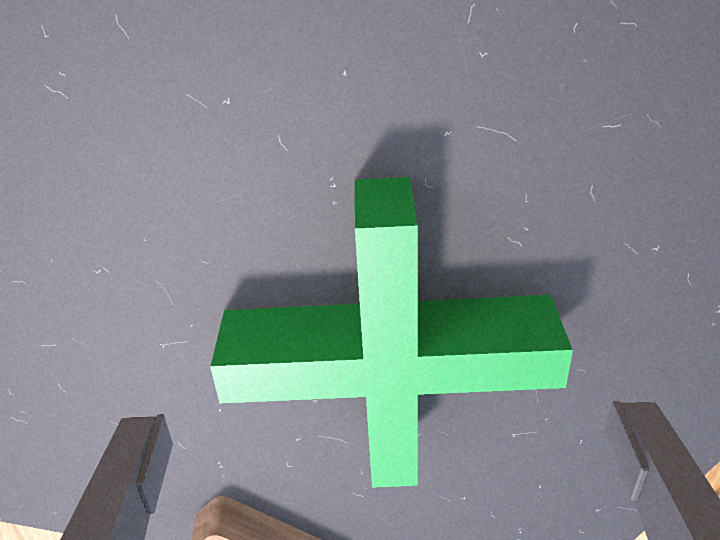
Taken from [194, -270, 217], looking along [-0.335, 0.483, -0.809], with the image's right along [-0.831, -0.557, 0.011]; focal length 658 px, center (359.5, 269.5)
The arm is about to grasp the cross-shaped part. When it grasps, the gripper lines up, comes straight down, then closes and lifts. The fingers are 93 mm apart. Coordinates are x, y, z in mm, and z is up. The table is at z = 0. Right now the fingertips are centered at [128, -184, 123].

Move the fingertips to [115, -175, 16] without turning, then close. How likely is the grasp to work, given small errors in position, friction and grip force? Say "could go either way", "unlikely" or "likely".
likely

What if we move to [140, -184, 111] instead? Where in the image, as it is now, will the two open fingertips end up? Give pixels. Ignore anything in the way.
[135, 365] and [554, 353]

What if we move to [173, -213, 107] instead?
[31, 191] and [524, 175]

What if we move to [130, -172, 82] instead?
[180, 332] and [522, 321]

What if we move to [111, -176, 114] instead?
[233, 441] and [623, 430]
